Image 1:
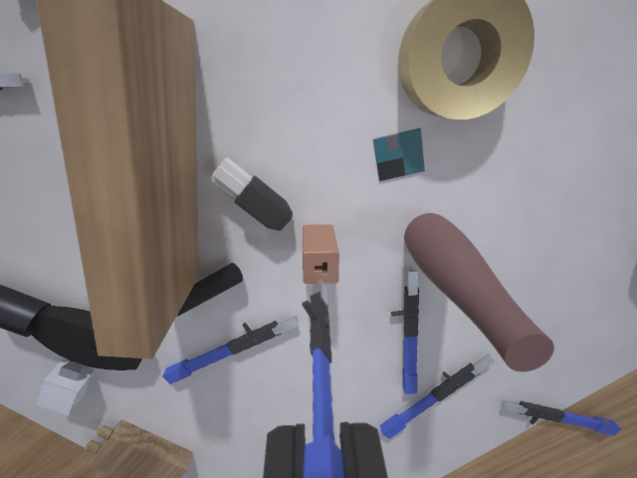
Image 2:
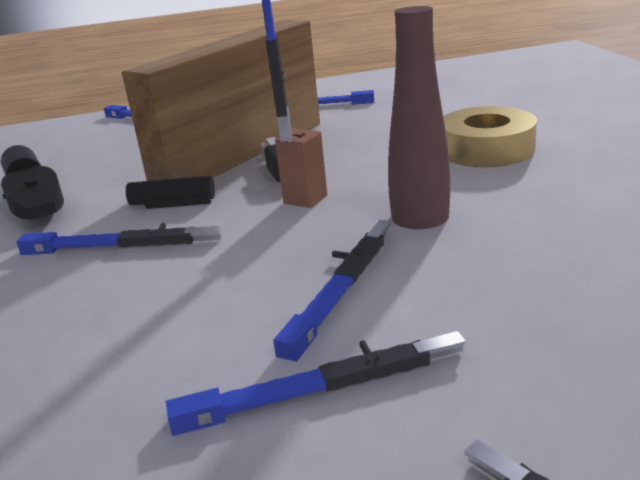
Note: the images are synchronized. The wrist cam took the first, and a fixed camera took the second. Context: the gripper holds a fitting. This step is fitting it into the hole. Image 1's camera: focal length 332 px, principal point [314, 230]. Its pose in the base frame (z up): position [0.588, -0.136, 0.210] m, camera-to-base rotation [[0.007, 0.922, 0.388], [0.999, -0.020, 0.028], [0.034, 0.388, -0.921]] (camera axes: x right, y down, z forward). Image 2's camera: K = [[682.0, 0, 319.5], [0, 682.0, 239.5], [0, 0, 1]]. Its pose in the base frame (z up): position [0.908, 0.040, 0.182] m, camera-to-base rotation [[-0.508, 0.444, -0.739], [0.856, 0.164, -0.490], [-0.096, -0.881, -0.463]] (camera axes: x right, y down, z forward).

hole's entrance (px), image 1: [320, 268]
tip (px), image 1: [318, 284]
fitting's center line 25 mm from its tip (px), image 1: [319, 319]
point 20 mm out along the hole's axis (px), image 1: [323, 293]
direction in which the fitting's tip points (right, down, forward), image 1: [-0.01, -0.39, 0.92]
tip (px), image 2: [286, 140]
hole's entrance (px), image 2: [298, 135]
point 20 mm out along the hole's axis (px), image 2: [293, 92]
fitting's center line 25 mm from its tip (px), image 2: [278, 85]
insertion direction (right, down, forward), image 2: [0.10, 0.88, 0.46]
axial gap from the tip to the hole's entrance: 0.2 mm
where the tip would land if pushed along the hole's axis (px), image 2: [286, 140]
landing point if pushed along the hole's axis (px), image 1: [318, 284]

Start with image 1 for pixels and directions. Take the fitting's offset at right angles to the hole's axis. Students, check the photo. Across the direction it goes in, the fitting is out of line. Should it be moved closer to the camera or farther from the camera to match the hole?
Closer

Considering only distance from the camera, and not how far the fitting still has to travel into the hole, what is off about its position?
It is too far from the camera

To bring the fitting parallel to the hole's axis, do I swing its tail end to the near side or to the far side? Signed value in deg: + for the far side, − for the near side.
0

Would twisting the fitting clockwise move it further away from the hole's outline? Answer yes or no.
No
